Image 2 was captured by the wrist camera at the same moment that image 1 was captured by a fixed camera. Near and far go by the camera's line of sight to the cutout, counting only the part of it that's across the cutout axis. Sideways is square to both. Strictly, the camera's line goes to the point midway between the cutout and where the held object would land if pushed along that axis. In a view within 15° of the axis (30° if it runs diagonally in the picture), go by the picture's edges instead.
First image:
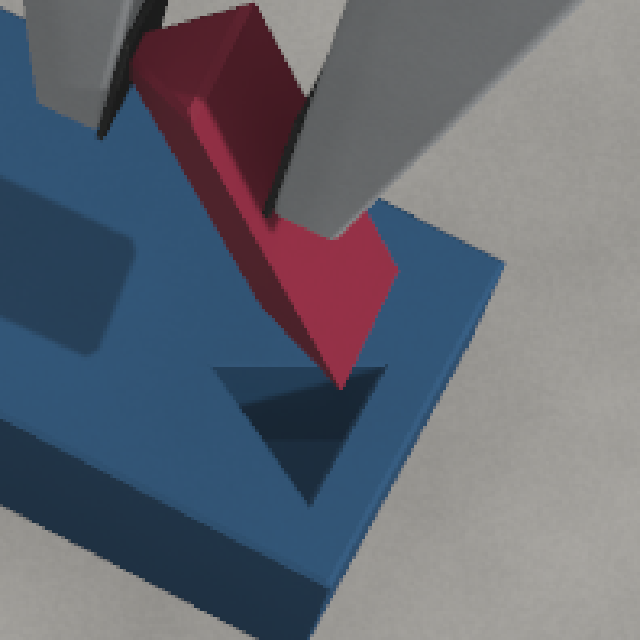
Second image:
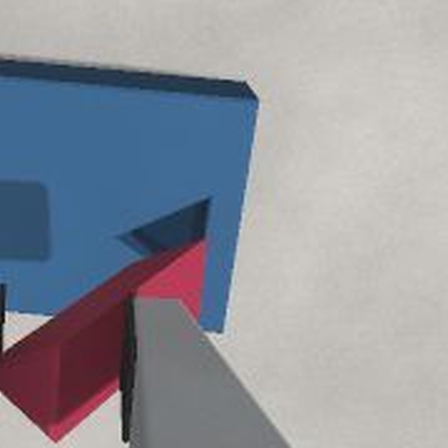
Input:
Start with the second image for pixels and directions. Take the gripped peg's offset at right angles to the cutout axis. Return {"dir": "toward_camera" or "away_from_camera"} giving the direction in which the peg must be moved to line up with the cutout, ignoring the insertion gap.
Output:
{"dir": "away_from_camera"}

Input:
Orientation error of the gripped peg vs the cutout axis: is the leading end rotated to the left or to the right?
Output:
Right

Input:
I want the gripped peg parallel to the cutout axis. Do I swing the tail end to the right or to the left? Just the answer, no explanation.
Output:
Right

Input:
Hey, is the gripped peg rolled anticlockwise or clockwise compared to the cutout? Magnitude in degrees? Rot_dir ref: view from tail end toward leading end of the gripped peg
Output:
Anticlockwise, 2.1 deg
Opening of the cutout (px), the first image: (301, 411)
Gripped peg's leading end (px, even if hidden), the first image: (335, 326)
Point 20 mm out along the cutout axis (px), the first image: (333, 332)
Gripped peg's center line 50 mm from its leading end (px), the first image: (187, 61)
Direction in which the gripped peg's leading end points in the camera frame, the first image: [0.41, 0.50, 0.76]
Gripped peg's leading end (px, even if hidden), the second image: (181, 272)
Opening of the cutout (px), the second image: (173, 243)
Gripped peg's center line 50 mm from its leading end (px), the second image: (33, 384)
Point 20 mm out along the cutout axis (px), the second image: (180, 278)
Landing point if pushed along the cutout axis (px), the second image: (173, 238)
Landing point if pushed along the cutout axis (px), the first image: (304, 404)

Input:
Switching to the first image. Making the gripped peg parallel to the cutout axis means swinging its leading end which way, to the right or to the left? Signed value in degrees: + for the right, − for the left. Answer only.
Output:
-27.8
